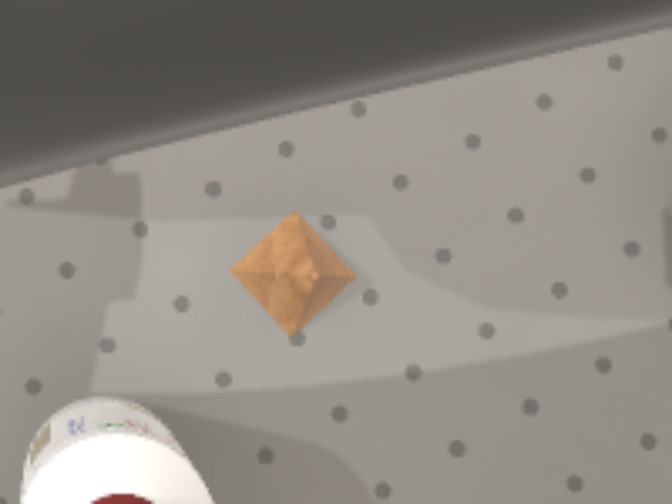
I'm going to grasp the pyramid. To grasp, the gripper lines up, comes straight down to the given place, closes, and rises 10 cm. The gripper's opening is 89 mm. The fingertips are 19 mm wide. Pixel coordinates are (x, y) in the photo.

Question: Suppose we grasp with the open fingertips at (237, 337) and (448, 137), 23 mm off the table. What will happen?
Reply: It's held firmly, and lifts cleanly.
